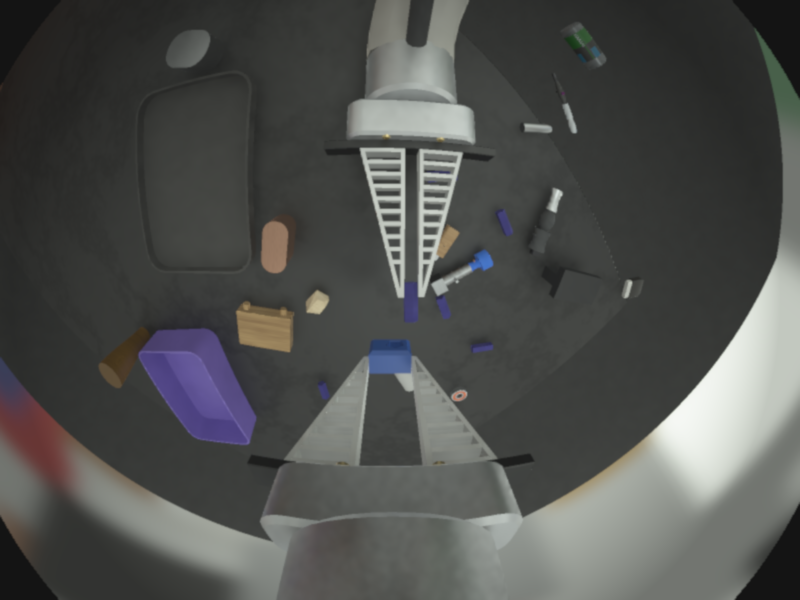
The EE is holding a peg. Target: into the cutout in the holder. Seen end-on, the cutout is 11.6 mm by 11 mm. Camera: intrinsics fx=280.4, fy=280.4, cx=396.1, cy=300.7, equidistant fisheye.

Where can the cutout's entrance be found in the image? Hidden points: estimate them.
(395, 343)

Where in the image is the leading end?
(410, 321)

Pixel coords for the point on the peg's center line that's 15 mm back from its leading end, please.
(410, 299)

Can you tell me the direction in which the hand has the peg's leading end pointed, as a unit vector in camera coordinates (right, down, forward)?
[0.03, 0.99, 0.17]

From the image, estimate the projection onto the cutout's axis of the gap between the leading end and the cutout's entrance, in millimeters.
14.8 mm

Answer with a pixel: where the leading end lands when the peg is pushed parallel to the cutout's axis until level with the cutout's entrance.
(410, 341)

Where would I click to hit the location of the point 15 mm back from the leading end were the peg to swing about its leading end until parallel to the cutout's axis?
(411, 299)

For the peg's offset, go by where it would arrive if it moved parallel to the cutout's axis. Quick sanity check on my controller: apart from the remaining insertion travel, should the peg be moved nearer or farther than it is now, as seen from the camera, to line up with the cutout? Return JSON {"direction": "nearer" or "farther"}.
{"direction": "nearer"}

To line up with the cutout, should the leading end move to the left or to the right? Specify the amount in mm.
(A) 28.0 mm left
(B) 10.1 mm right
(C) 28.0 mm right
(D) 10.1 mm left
D

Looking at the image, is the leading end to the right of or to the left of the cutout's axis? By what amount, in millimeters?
right, 10.1 mm

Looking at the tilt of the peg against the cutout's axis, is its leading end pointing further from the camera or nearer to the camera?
nearer

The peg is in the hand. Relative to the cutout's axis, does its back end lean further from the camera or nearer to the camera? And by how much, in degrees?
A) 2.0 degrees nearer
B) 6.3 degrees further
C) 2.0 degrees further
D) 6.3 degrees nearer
B

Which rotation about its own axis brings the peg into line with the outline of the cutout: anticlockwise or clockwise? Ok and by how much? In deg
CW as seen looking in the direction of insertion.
Can't tell exactly from this view: probably between 43.0 degrees clockwise and 10.0 degrees clockwise. I'd look again from closer, or from another side.
